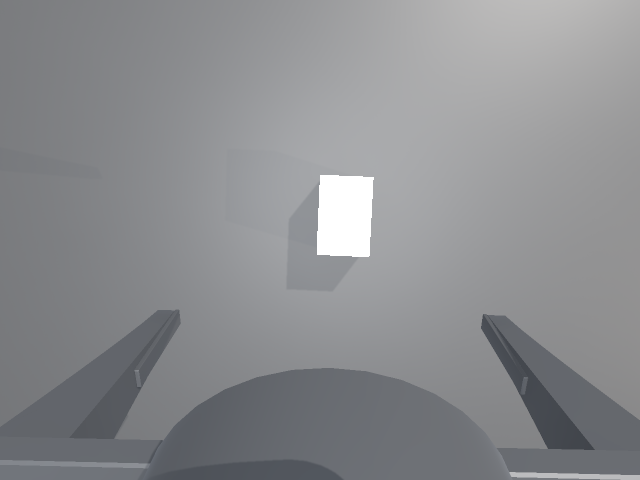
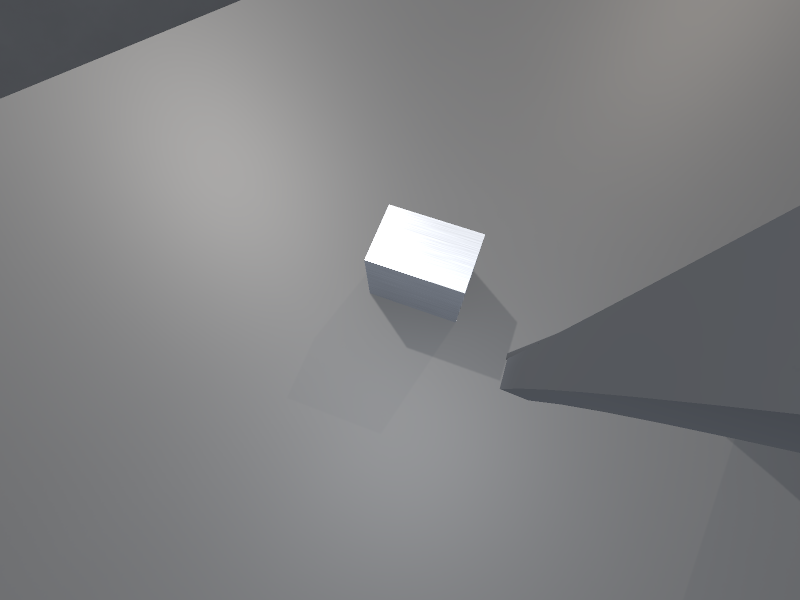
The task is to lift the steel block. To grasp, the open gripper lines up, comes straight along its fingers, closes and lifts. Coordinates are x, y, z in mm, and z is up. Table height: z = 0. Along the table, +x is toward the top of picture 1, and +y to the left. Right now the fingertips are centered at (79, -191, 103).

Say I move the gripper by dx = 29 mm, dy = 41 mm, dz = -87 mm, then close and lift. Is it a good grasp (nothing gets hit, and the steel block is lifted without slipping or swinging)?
No

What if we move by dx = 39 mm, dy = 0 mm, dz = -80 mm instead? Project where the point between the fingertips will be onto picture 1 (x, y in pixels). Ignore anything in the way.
(330, 197)

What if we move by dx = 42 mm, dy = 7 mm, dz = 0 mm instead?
(307, 186)
